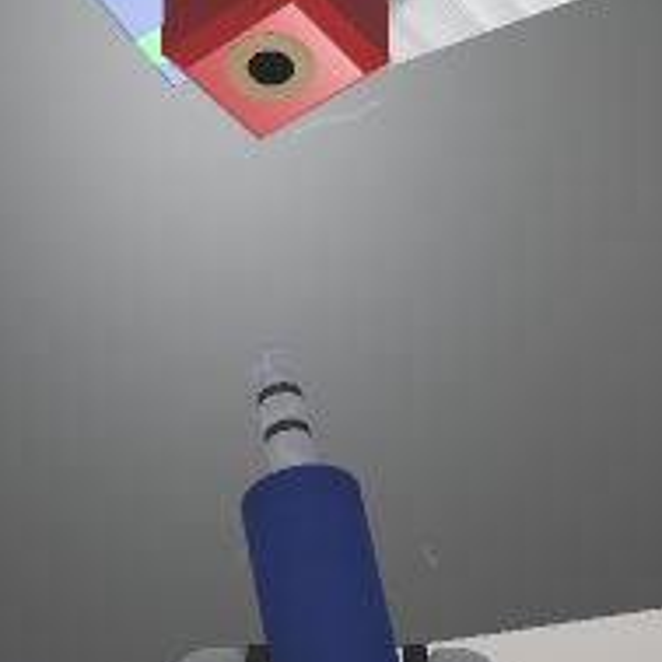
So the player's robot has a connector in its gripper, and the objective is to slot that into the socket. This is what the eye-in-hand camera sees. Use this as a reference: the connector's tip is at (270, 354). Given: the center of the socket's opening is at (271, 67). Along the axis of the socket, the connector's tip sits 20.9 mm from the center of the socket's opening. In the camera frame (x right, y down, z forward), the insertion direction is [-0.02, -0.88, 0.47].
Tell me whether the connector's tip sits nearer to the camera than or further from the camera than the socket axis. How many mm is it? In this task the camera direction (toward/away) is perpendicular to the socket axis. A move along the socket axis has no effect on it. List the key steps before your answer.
Tip at (270, 354), socket at (271, 67)
Gap along the axis ≈ 20.9 mm
Pushed straight in, it lands at (272, 156)
Its miss has a component of 88.5 px further from the camera
Scale that way ≈ 9.02 px/mm
Offset = 88.5 / 9.02 = 9.8 mm
So: 9.8 mm further

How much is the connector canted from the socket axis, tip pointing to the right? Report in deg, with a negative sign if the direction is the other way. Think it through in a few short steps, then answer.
Tip at (270, 354)
20 mm back along its center line: (314, 567)
If it were straight, that would be at (268, 572)
The difference has a component of 45.8 px to the right
At about 13.6 px/mm, that's 45.8 / 13.6 = 3.4 mm
Its rear end leans asin(3.4 / 20) = 10° that way, so its tip points to the left
So: -10

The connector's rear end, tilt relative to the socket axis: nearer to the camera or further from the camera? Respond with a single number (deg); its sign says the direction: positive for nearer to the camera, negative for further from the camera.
1
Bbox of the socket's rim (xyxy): [247, 49, 294, 85]
